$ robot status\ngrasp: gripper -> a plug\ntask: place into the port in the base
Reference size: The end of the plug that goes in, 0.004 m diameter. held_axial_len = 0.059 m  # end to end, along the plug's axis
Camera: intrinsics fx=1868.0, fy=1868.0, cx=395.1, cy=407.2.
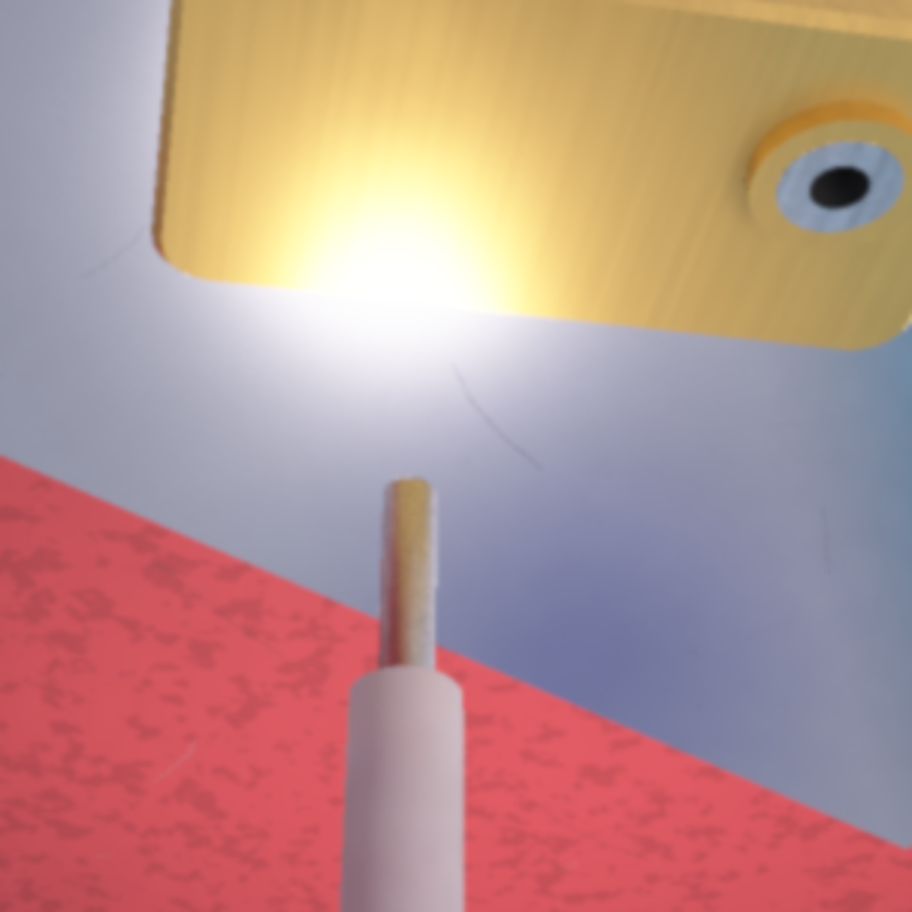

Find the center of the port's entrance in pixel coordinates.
[839, 187]
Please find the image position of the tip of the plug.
[410, 487]
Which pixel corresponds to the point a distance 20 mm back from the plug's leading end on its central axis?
[405, 721]
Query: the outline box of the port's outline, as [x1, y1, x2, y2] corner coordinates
[808, 165, 870, 209]
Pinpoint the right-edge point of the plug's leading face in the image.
[428, 486]
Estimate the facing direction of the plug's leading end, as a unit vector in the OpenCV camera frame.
[0.02, -0.77, 0.63]
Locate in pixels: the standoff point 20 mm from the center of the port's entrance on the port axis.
[887, 410]
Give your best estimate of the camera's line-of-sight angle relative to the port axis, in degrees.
46°
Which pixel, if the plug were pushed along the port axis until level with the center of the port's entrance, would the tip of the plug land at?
[409, 387]
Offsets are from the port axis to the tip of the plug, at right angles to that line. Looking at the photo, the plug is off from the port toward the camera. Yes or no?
No
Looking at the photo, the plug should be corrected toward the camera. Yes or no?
Yes
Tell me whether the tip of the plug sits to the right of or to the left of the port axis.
left
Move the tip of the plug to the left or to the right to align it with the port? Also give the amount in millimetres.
right, 33 mm
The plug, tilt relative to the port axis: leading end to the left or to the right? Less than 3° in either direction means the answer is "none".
none
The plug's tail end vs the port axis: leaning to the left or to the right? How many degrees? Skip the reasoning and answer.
left, 1°
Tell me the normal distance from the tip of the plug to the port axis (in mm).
37 mm
